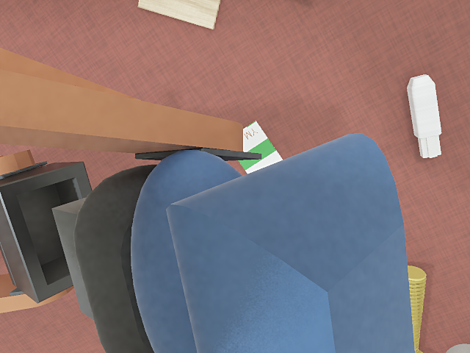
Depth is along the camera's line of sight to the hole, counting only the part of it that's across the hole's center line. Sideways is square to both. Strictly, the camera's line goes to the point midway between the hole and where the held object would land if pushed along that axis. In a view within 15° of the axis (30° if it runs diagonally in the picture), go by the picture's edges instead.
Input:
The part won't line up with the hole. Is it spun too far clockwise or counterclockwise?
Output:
It's spun 2° too far clockwise.
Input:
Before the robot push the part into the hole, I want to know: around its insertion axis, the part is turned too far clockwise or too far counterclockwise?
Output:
Too far clockwise
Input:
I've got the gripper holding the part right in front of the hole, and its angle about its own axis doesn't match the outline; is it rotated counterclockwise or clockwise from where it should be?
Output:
It's rotated 2° clockwise from where it should be.
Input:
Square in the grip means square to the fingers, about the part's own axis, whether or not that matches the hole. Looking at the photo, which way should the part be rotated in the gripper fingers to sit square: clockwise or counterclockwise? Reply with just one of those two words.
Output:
clockwise
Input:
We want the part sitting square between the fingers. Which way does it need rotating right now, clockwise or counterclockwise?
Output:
It needs rotating clockwise, by 16°.
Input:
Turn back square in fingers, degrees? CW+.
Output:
+16°
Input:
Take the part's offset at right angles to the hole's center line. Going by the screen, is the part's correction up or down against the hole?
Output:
The correction is up on the screen.
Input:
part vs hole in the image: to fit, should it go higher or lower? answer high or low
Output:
high
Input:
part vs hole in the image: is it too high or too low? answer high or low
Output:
low
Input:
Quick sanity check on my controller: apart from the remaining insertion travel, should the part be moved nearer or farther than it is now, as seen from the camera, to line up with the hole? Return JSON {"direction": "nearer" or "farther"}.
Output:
{"direction": "nearer"}
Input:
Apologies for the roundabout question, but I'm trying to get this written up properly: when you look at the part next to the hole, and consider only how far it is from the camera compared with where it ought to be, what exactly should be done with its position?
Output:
Move it closer to the camera
